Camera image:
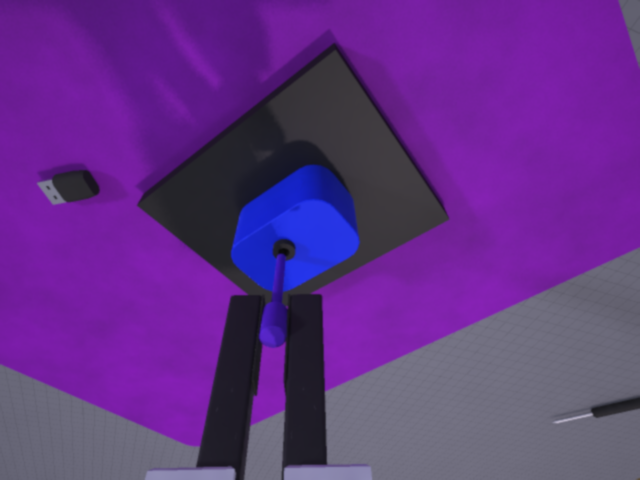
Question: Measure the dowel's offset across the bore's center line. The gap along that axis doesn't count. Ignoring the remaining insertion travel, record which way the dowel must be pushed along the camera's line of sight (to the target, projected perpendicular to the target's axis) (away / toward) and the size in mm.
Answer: Toward, 2.9 mm

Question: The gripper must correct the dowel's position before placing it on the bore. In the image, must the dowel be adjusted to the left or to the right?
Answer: To the right

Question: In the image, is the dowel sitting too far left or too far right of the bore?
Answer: Left

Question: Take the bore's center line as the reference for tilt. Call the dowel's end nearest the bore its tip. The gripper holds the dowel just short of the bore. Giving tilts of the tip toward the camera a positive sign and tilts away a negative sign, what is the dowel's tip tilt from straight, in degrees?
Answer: -15°

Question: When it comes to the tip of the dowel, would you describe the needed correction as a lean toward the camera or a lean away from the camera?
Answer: Toward

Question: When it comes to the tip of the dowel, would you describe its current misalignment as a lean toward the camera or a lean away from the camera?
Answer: Away
